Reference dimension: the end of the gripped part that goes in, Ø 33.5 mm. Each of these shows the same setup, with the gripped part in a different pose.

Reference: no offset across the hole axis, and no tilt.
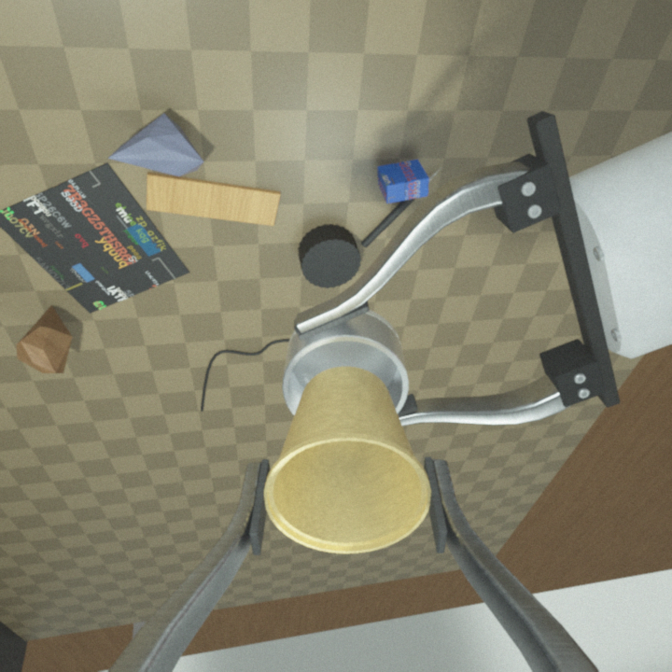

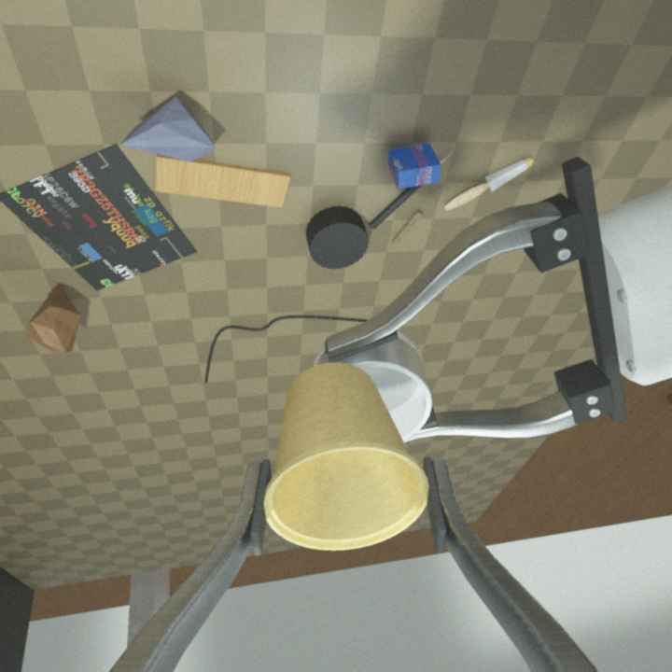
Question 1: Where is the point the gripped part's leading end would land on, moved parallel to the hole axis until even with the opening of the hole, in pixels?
(332, 376)
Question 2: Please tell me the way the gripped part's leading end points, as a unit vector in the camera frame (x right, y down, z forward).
[-0.11, -0.60, 0.79]

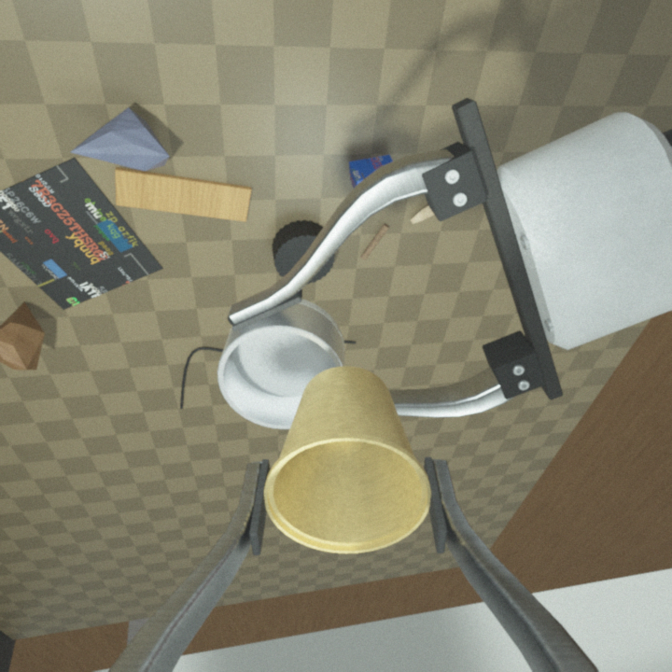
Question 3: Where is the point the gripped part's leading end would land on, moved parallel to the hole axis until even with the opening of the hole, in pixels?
(345, 389)
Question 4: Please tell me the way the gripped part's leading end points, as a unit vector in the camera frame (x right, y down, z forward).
[0.01, -0.53, 0.85]
